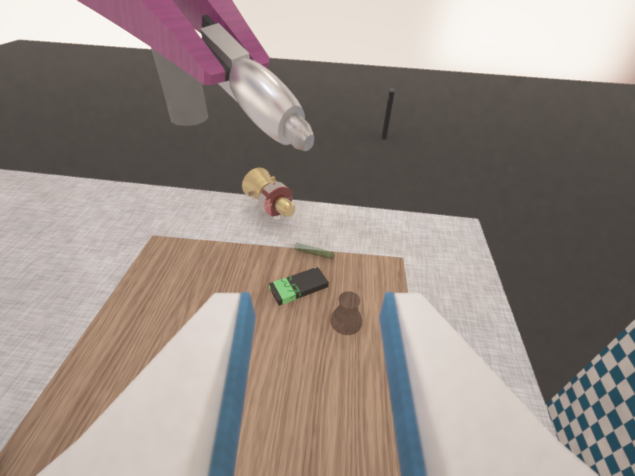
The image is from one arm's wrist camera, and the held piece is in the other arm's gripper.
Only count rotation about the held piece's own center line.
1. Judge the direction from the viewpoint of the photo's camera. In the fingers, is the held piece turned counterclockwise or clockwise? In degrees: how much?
9° counterclockwise
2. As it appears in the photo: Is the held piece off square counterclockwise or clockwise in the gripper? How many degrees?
9° counterclockwise
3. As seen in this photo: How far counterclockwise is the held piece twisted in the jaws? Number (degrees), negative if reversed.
9
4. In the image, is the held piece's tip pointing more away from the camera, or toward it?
Toward
